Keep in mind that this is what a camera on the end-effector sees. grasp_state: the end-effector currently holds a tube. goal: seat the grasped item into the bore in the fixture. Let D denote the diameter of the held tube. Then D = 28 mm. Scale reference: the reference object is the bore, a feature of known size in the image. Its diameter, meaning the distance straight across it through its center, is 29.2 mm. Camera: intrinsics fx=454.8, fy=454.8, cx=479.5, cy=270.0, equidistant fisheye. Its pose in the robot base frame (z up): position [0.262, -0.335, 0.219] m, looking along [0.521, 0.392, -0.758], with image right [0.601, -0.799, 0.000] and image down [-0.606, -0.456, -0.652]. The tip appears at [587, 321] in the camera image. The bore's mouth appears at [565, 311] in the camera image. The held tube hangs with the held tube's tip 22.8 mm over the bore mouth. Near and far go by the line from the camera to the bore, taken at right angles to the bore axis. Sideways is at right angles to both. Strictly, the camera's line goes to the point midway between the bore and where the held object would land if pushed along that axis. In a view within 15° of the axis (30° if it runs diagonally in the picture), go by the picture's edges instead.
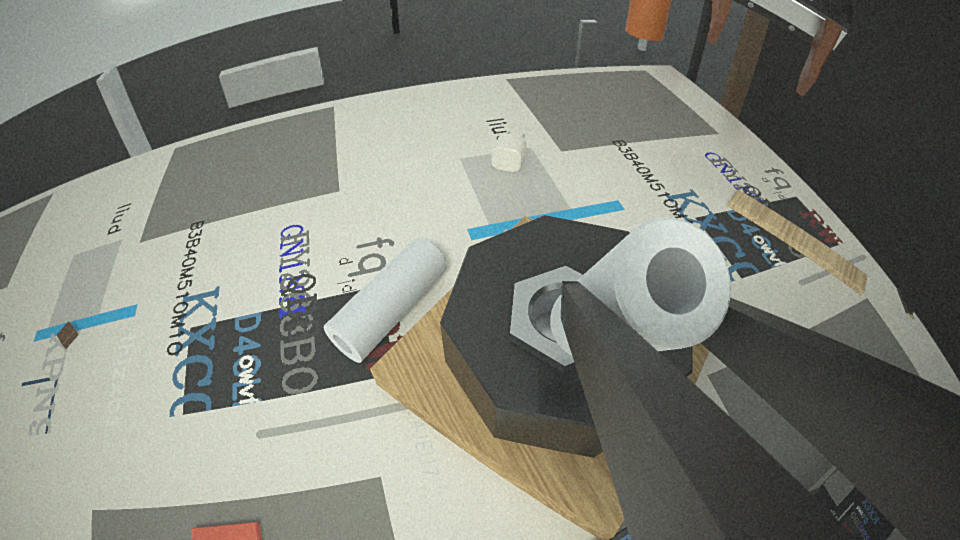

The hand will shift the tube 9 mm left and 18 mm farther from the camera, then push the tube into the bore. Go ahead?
No. Swing the tube's tail end 10.4° left and 26.5° farther from the camera, pivoting on its tip. Then make that move, and push it straight in.

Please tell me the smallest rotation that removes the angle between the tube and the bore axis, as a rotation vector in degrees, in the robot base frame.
[-18, 22, 0]

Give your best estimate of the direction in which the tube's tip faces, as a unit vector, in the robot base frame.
[0.37, 0.30, -0.88]

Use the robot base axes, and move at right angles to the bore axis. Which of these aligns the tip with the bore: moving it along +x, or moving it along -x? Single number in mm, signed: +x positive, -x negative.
15
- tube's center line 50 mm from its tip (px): [633, 300]
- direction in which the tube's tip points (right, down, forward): [-0.02, 0.21, 0.98]
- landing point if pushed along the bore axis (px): [576, 352]
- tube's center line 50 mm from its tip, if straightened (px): [618, 222]
